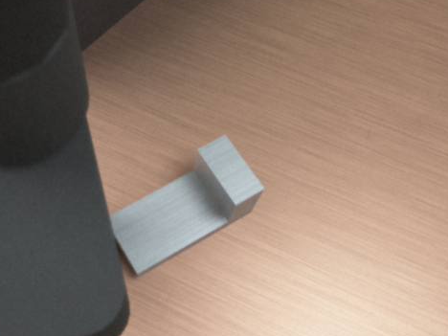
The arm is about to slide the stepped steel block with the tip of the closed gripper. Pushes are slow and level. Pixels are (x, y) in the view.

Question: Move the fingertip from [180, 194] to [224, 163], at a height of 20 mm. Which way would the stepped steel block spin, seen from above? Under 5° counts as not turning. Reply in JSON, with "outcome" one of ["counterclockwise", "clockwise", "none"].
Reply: {"outcome": "clockwise"}
